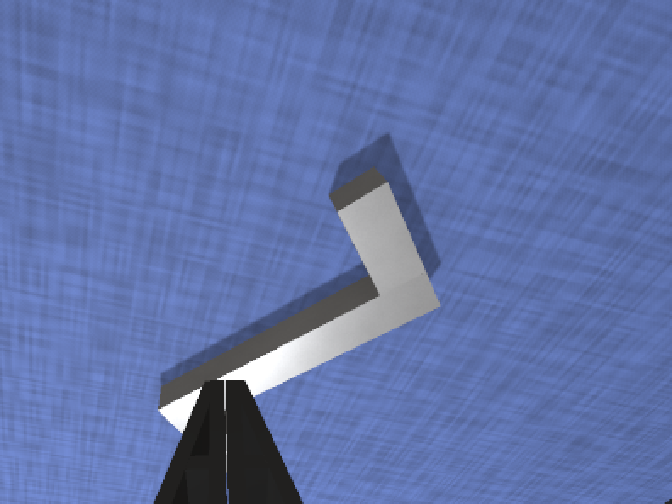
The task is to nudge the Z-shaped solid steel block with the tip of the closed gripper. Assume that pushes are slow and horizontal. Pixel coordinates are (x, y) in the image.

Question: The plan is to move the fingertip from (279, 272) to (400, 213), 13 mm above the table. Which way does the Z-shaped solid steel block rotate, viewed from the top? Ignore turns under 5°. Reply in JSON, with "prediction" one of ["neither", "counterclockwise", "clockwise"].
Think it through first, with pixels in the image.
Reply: In the image, it goes mostly right.
The center of mass is at (284, 351).
The push's line passes above the center of mass.
Pushing right, above the center of mass, turns it clockwise.
Answer: {"prediction": "clockwise"}
